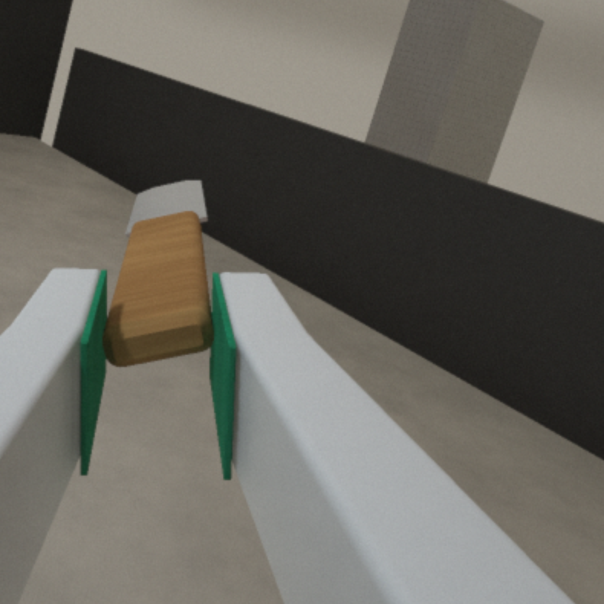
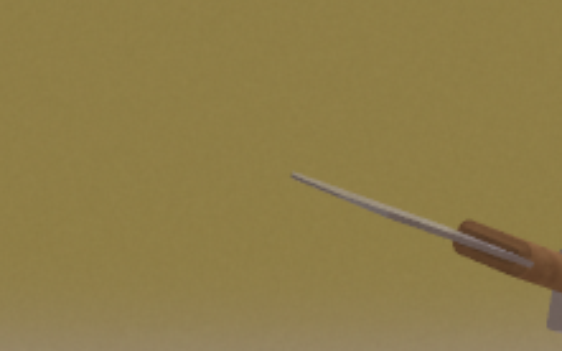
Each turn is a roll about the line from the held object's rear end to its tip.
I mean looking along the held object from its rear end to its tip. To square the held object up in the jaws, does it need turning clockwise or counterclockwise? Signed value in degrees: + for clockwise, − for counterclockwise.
+14

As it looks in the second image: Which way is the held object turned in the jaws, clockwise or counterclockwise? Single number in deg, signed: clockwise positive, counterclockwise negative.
+14

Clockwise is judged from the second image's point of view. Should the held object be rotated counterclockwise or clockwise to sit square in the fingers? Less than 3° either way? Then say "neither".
Counterclockwise

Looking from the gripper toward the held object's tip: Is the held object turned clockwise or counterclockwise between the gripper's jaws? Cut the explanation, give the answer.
Counterclockwise
